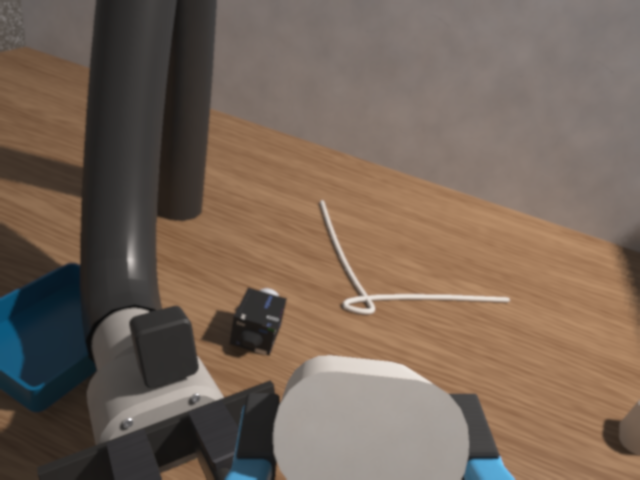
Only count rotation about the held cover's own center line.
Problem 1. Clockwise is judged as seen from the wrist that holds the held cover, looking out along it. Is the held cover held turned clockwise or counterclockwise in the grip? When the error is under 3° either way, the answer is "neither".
clockwise

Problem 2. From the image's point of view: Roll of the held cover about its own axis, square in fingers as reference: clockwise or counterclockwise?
clockwise

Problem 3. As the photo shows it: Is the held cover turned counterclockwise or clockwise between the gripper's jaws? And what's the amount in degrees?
clockwise, 6°

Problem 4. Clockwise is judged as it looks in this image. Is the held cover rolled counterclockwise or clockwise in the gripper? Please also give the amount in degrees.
clockwise, 6°
